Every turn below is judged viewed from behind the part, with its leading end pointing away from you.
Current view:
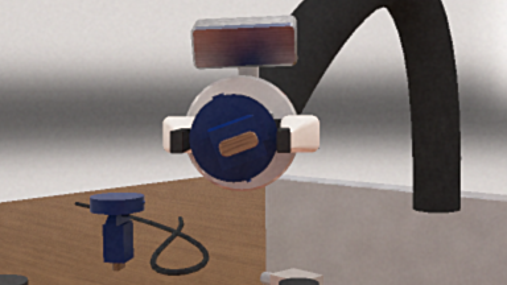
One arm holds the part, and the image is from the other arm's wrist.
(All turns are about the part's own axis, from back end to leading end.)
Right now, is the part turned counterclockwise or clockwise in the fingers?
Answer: clockwise
